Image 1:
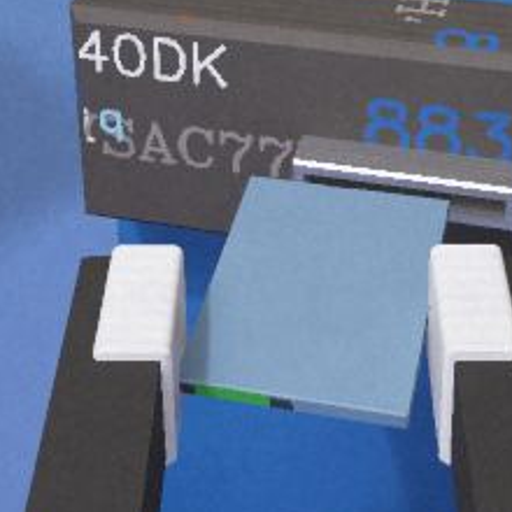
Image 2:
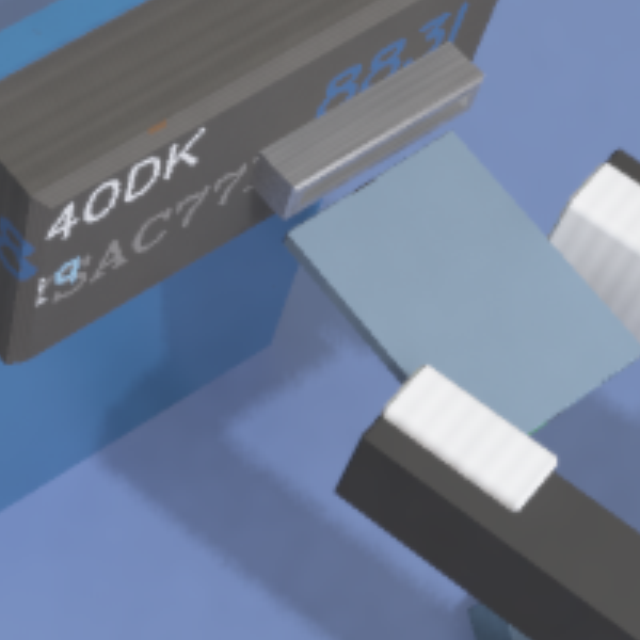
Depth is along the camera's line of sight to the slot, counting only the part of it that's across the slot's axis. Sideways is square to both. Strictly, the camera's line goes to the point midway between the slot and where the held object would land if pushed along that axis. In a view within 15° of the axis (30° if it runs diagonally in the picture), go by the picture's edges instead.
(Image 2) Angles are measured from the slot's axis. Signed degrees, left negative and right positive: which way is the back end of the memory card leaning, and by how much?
-3.1°
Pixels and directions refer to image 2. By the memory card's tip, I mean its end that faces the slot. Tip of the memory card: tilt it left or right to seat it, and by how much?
Left by 3.1°
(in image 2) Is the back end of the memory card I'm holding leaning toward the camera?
No.
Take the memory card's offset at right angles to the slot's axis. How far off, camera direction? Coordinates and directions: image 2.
4.7 mm too close to the camera.
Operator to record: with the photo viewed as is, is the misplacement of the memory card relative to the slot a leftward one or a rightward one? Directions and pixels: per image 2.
Leftward
